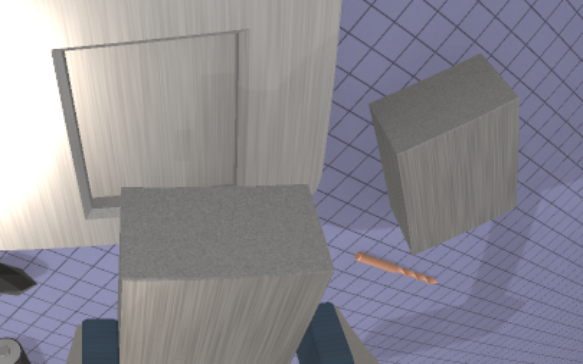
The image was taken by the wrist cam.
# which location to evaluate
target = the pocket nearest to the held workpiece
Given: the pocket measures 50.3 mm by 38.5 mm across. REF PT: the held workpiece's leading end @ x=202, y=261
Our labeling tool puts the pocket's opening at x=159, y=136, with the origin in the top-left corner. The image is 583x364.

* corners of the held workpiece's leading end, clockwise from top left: x=121, y=186, x=307, y=182, x=263, y=315, x=117, y=319
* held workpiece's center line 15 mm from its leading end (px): x=209, y=319
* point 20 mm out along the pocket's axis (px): x=165, y=197
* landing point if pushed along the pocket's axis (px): x=189, y=173
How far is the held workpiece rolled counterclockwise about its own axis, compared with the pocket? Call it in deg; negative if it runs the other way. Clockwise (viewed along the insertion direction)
-6.9
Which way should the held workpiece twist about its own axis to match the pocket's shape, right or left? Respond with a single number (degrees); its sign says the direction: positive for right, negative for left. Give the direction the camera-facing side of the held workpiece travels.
-6.9
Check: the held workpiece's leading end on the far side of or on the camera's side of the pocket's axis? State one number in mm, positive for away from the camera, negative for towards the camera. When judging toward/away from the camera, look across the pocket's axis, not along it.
+13.4
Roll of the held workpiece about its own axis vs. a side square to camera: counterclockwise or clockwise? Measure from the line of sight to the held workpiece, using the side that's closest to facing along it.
clockwise
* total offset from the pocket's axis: 14.7 mm
